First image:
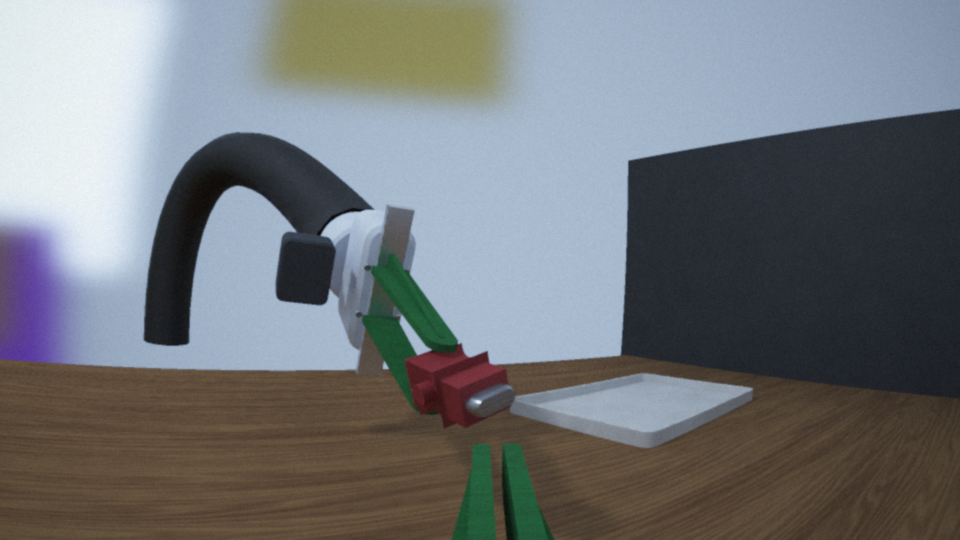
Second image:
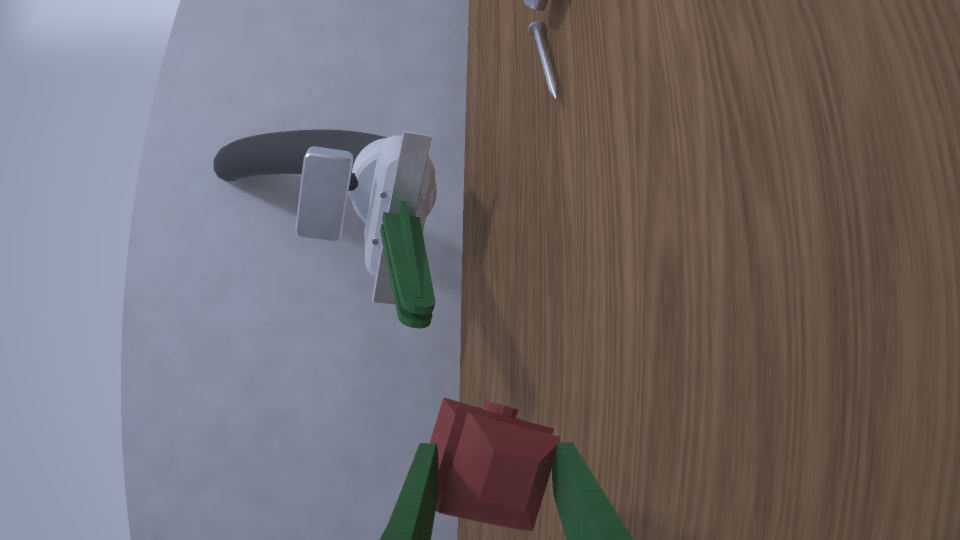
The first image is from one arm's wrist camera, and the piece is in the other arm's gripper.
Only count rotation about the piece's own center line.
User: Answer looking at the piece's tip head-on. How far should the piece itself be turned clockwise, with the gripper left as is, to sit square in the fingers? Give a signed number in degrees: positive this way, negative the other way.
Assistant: 17
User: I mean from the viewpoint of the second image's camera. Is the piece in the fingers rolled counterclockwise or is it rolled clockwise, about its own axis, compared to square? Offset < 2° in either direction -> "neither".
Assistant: clockwise
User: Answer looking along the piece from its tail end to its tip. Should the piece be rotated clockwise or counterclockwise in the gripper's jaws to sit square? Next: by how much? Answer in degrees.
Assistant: counterclockwise, 17°
